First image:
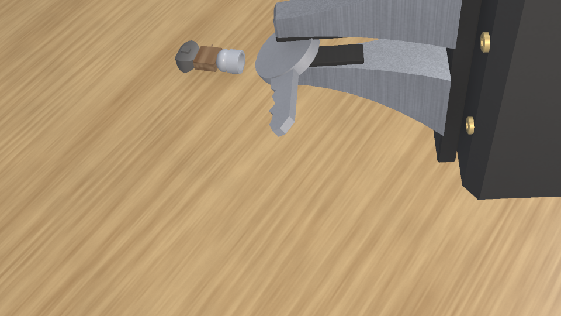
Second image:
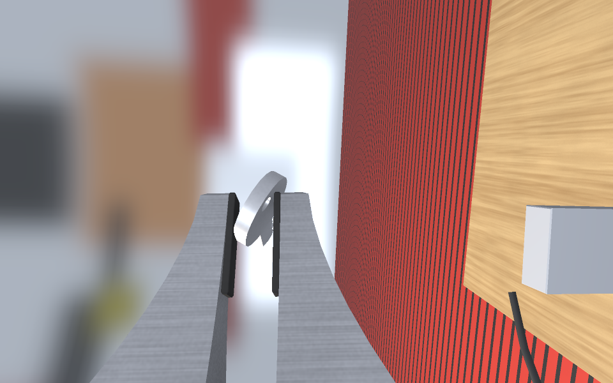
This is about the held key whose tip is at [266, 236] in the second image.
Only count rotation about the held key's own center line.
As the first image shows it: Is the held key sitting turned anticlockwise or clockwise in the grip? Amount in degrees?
30.5° anticlockwise

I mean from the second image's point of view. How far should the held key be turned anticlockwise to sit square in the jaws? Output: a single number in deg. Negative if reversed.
30.5
